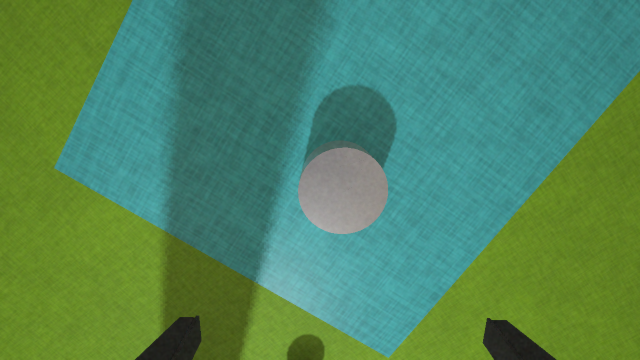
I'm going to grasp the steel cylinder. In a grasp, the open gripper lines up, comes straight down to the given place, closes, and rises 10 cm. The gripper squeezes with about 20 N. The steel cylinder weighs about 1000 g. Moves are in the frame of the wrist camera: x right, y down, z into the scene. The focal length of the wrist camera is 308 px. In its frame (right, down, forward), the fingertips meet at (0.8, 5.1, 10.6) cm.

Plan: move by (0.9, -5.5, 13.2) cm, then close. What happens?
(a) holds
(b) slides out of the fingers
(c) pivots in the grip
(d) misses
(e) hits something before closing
a

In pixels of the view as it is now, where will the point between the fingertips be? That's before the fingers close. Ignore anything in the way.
(341, 175)

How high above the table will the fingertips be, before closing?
1.9 cm
